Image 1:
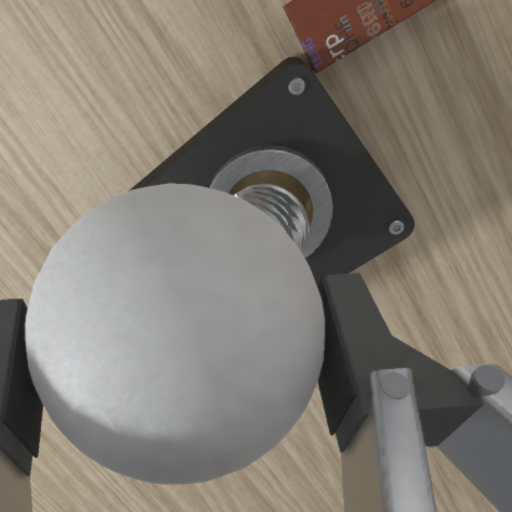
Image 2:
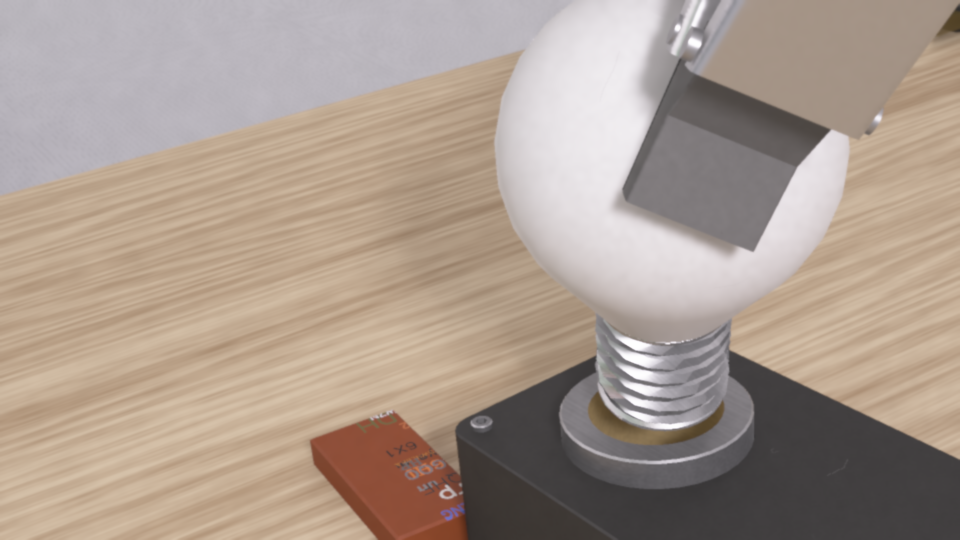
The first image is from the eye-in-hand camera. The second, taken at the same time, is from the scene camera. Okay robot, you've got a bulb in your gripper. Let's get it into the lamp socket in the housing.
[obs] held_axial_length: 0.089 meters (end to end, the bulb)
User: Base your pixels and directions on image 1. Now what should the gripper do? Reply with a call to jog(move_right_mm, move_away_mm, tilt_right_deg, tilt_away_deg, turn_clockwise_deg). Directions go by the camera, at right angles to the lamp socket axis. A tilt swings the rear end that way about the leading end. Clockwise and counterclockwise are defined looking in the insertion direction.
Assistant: jog(-0.1, -1.3, 18, -1, 0)
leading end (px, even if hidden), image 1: (267,224)
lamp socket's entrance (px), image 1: (267,214)
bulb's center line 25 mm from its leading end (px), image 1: (237,259)
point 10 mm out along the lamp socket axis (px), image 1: (267,225)
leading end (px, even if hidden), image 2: (661,383)
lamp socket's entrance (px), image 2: (655,407)
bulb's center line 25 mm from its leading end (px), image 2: (664,294)
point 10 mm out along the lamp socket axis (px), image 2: (653,363)
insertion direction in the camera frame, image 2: [0.09, 0.89, 0.44]
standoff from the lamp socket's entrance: 5.2 mm
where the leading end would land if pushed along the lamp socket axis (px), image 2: (662,406)
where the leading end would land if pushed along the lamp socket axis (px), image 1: (267,218)

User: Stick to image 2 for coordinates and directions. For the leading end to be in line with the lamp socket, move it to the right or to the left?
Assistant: left

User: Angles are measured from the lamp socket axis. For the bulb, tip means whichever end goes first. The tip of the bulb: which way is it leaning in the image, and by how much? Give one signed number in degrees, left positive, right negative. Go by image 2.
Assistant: 3°

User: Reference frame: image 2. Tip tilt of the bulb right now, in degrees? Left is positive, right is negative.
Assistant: +3°
